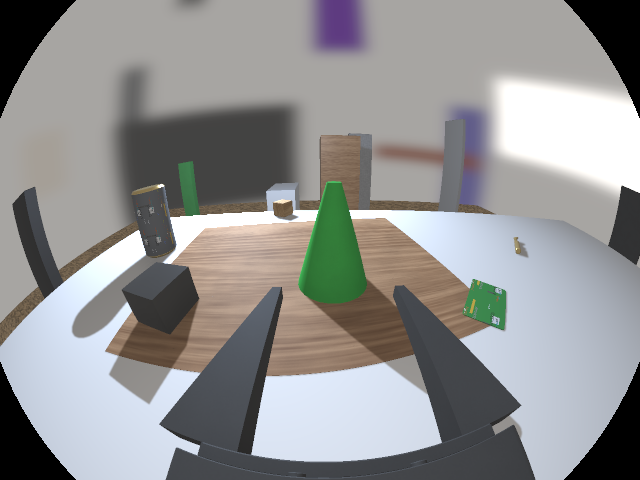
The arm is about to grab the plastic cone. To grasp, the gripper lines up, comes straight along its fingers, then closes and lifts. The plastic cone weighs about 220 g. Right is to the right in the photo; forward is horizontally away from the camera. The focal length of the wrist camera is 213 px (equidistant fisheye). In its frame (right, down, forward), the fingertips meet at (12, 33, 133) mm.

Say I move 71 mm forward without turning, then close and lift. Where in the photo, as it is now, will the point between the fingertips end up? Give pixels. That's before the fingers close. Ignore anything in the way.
(333, 246)

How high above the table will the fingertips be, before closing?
61 mm

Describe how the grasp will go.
The fingers miss it, and close on air.

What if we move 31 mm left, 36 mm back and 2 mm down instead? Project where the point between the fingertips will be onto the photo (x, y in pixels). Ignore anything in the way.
(283, 335)

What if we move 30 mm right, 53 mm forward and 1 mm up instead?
(368, 252)

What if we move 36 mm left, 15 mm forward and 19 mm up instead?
(283, 255)

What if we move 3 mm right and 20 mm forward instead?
(341, 275)
